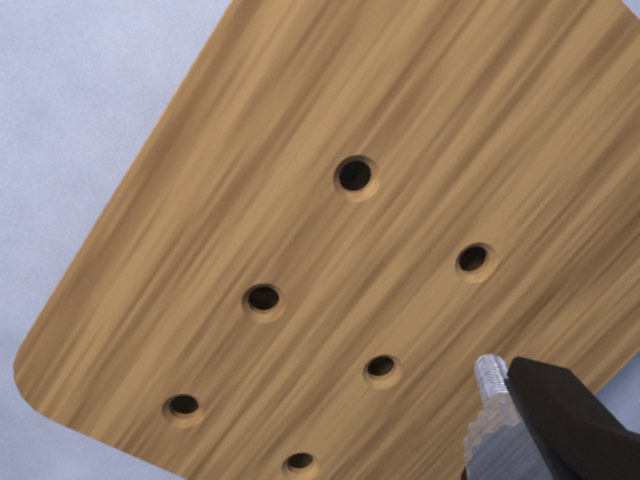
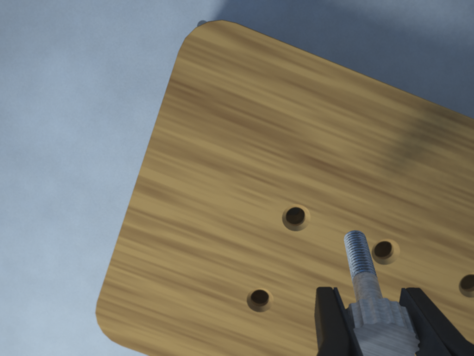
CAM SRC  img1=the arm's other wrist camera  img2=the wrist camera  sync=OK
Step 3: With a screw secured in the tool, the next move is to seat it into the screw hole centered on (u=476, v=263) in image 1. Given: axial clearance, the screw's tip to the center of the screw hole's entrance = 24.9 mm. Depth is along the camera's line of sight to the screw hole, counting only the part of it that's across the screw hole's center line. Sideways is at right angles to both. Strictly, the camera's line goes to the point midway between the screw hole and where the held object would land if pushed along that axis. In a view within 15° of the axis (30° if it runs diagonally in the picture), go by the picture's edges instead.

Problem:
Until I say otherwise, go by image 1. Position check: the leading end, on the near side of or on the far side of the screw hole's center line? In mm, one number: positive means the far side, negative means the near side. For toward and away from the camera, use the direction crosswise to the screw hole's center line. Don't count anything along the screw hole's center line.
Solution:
11
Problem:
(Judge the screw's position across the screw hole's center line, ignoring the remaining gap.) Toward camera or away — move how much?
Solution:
11 mm toward the camera.
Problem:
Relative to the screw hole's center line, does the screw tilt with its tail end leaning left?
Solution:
yes
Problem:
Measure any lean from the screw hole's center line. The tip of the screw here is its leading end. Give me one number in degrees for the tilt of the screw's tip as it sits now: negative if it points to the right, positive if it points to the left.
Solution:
-6°
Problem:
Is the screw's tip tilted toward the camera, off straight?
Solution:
No.
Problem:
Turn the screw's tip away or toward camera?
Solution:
toward
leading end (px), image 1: (490, 367)
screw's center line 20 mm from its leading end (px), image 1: (502, 406)
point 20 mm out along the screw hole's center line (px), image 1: (507, 295)
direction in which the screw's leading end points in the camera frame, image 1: [0.18, -0.17, 0.97]
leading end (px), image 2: (354, 237)
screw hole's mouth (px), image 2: (296, 217)
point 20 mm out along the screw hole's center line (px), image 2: (303, 233)
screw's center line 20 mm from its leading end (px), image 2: (364, 278)
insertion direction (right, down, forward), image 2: [0.03, -0.20, 0.98]
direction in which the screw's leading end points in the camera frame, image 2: [0.14, -0.50, 0.85]
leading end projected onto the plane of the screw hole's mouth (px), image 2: (337, 217)
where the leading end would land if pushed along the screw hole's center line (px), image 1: (456, 318)
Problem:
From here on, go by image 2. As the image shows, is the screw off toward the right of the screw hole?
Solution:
Yes
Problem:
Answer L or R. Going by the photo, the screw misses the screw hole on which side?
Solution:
R
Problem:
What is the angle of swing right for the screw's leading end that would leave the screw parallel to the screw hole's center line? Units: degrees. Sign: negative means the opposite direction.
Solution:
-6
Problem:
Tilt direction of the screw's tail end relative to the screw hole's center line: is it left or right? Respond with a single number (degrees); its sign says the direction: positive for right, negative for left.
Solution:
-6
